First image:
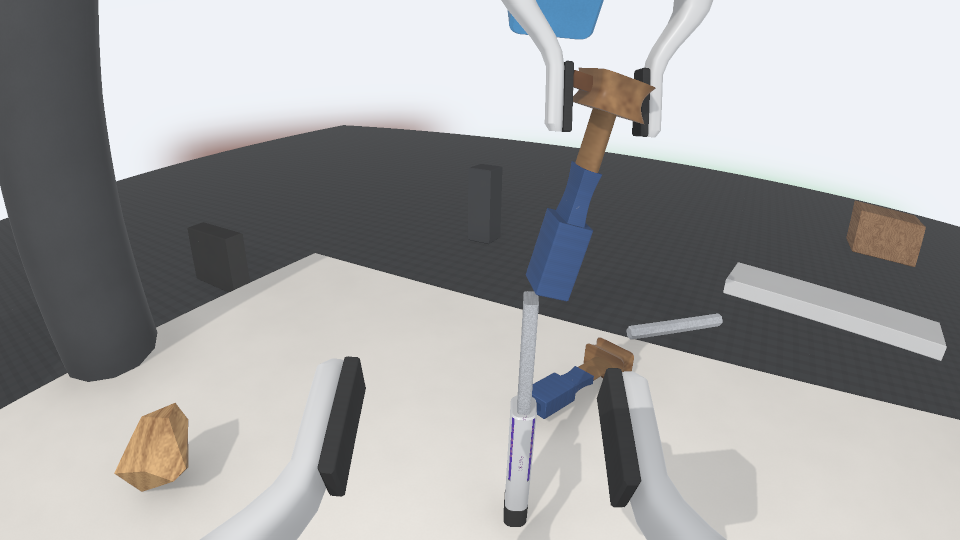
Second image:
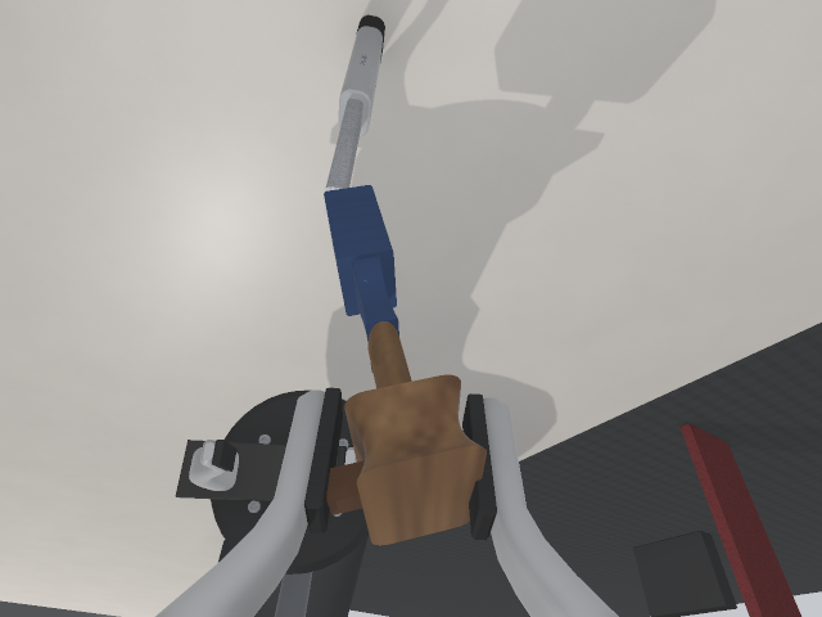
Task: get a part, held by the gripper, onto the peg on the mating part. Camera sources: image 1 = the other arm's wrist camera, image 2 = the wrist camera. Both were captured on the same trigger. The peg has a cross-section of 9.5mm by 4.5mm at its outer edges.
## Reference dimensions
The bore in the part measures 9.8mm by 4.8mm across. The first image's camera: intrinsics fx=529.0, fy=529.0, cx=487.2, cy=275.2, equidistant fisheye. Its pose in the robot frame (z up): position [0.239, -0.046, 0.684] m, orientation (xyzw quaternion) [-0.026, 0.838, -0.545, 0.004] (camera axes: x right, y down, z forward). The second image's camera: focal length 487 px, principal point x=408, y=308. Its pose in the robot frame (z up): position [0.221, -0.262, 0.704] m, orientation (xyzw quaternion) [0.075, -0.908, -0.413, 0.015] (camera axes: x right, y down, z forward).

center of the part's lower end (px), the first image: x=546, y=288
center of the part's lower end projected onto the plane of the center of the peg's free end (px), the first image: x=545, y=298
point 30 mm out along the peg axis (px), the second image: x=313, y=302
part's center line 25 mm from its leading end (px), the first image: x=572, y=210
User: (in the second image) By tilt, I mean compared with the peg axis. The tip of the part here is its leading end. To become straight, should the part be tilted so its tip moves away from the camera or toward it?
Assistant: It should be tilted so its tip moves toward the camera.
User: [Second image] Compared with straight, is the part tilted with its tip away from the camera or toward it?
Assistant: It's tilted with its tip away from the camera.
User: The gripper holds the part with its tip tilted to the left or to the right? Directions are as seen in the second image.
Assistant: The tip is tilted to the left.
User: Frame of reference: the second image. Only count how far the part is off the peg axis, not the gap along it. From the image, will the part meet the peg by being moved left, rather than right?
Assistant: Yes
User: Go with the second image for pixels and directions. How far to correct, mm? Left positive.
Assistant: 4 mm
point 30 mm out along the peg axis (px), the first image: x=536, y=203
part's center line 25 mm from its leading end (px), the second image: x=371, y=293
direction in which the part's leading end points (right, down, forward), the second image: [-0.22, -0.71, 0.67]
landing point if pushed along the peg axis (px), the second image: x=353, y=207
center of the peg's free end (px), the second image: x=334, y=204
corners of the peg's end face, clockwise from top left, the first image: x=523, y=291, x=537, y=291, x=539, y=305, x=524, y=304
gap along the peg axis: 4 mm
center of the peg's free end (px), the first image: x=531, y=298
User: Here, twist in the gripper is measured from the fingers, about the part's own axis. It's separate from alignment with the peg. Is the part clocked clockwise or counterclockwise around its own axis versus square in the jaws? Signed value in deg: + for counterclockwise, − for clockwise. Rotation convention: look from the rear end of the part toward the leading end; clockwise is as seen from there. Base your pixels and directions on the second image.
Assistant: 4.1
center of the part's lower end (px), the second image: x=351, y=217
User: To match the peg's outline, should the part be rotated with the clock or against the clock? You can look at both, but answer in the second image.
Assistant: with
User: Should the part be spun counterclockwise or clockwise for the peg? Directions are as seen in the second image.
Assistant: Clockwise
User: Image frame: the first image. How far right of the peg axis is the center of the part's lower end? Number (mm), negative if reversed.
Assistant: 4
